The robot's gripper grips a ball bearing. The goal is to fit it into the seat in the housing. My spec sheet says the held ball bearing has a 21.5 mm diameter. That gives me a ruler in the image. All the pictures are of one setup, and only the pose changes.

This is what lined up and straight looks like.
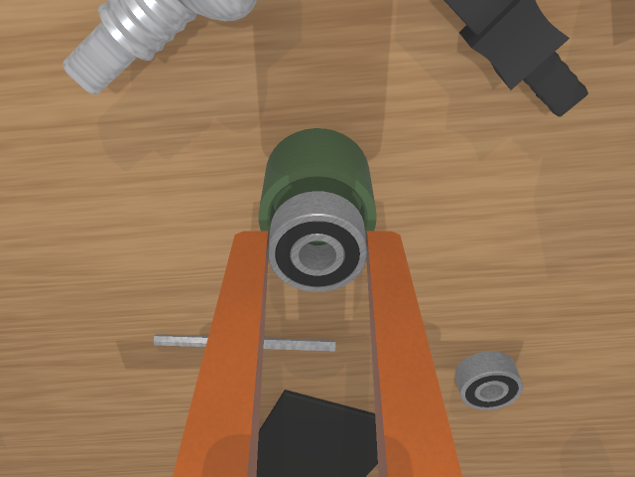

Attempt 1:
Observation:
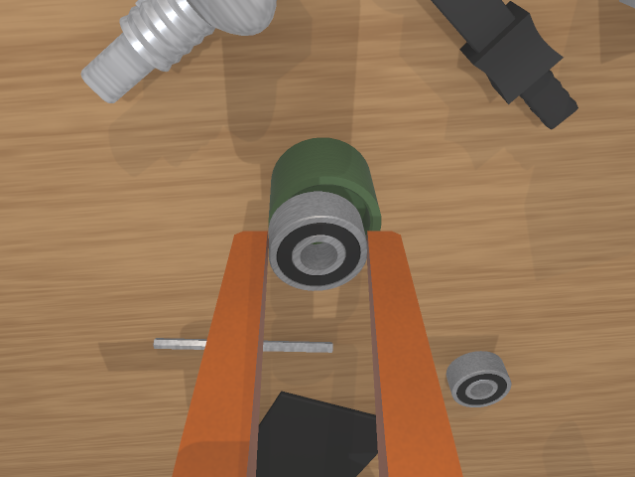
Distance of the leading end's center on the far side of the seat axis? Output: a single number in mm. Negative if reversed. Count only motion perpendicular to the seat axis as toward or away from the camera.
-4
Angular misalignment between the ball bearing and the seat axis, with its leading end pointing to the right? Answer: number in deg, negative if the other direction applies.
-2
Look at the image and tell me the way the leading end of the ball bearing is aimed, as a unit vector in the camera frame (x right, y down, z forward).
[-0.08, -0.63, 0.77]

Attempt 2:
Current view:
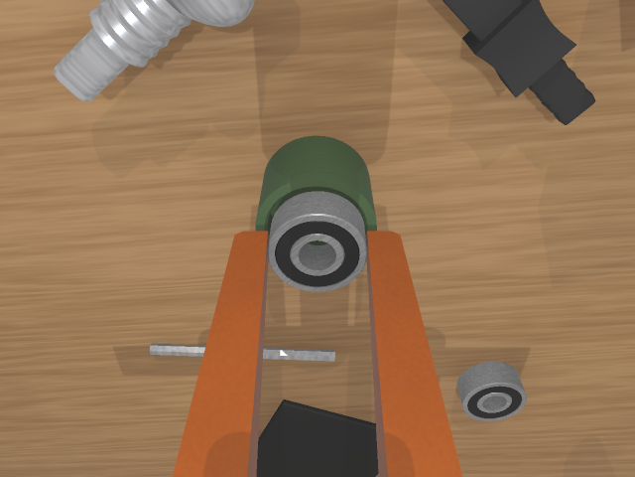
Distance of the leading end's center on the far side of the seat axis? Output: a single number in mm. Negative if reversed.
0
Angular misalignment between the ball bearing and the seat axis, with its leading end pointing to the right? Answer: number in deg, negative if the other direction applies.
0
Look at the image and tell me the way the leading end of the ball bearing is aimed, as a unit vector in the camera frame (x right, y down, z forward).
[0.01, -0.60, 0.80]

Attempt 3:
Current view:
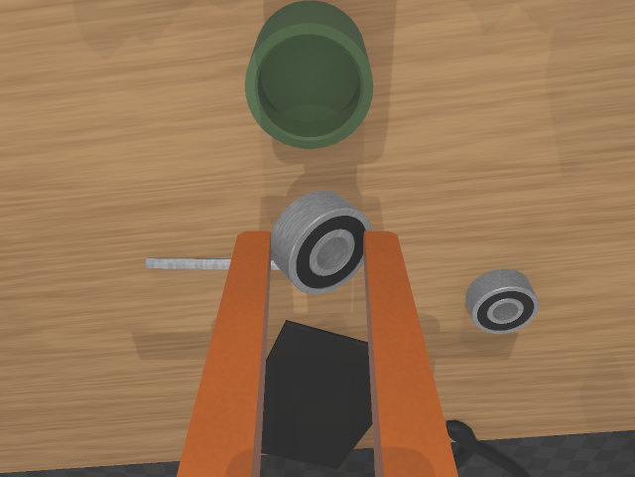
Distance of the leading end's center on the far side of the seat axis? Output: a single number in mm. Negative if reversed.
28
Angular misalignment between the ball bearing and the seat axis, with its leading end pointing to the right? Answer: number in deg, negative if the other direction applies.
-31
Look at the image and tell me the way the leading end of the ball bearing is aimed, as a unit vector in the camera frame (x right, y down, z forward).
[-0.52, -0.48, 0.71]

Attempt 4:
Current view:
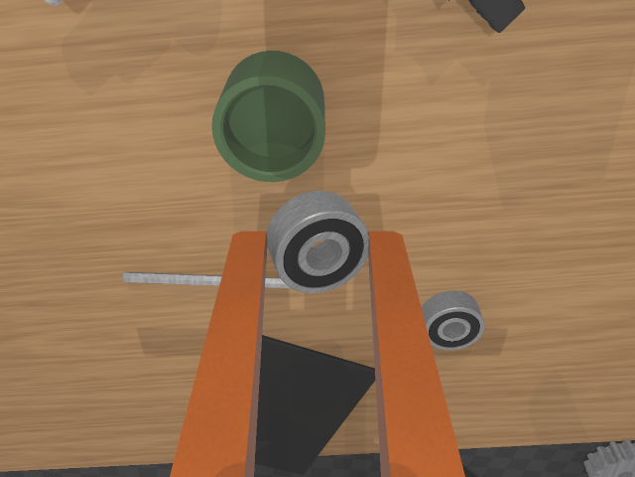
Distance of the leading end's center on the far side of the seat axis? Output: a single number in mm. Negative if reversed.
14
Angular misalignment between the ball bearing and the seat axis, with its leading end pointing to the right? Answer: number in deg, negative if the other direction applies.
-17
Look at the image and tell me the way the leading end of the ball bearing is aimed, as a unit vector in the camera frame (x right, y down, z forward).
[-0.29, -0.55, 0.78]

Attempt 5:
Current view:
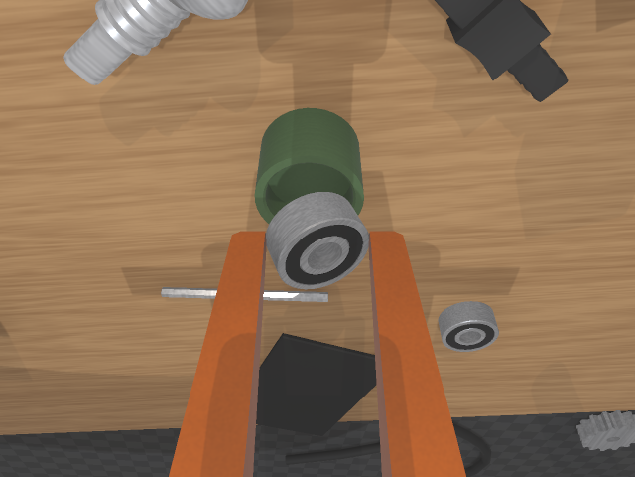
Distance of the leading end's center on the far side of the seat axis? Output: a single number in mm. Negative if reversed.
-4
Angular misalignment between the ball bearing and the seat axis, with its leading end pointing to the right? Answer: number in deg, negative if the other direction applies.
-21
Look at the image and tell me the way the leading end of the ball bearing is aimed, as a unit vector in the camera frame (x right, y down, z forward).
[-0.36, -0.67, 0.65]

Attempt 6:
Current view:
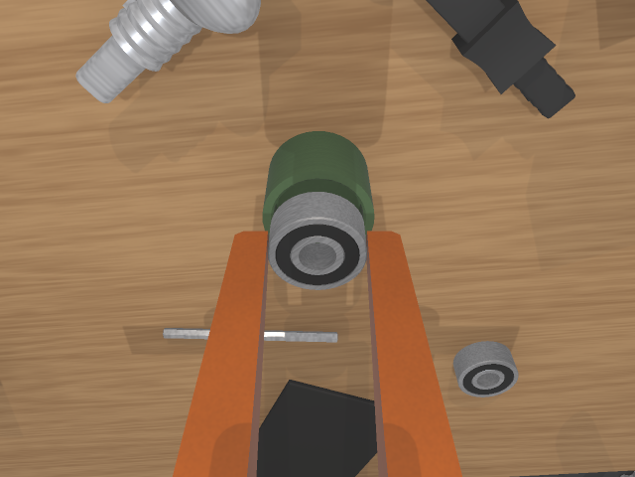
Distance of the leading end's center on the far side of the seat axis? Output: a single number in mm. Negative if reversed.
-4
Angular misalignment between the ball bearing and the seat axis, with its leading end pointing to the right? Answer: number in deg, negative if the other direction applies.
0
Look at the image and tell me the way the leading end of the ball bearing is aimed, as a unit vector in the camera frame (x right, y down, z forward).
[0.00, -0.66, 0.75]

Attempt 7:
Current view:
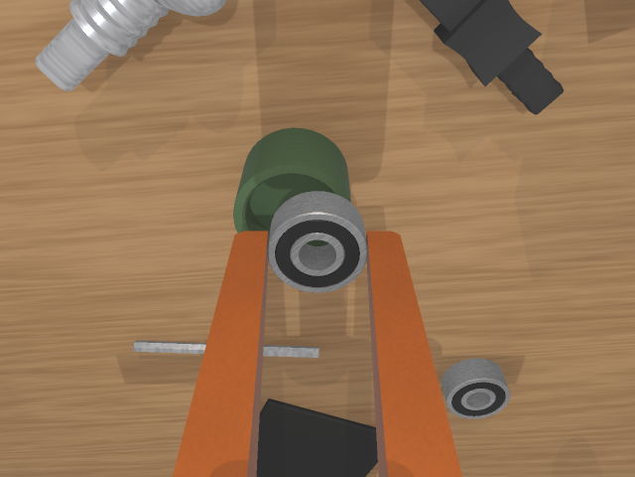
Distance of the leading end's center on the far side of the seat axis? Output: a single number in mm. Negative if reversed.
1
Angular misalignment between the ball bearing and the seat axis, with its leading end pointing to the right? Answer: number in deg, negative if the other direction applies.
0
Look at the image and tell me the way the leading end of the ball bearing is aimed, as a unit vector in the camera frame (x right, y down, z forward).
[0.00, -0.57, 0.82]
